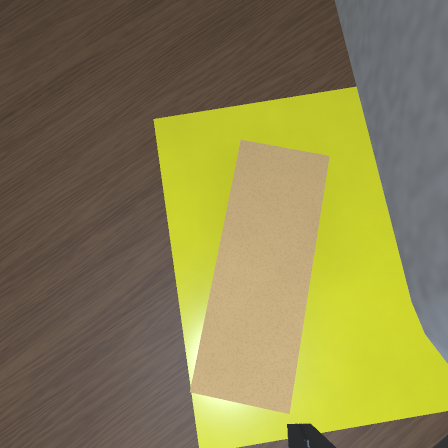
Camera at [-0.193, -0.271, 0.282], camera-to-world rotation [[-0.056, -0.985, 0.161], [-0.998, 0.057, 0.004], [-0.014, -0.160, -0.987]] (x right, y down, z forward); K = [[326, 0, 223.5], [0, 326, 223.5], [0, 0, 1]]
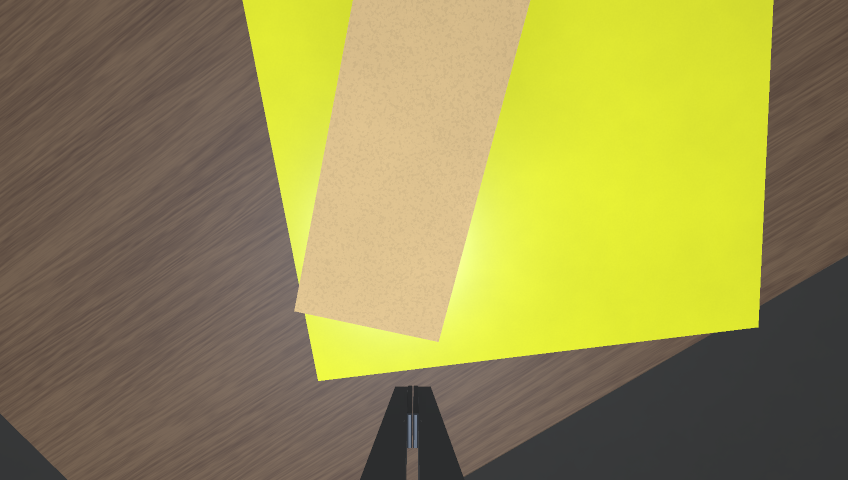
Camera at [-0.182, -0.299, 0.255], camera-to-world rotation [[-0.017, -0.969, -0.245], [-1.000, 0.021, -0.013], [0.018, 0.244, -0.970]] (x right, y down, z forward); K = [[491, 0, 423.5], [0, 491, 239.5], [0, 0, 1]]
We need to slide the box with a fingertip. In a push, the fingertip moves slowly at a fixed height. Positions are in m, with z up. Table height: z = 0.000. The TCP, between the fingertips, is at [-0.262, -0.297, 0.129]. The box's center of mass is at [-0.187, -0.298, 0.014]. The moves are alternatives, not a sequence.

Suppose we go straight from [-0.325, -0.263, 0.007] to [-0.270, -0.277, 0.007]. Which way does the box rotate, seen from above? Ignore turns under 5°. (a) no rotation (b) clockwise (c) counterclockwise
a

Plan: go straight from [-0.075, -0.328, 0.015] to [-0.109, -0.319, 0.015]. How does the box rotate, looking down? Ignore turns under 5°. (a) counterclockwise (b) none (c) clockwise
b

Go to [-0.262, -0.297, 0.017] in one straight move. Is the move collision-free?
No.
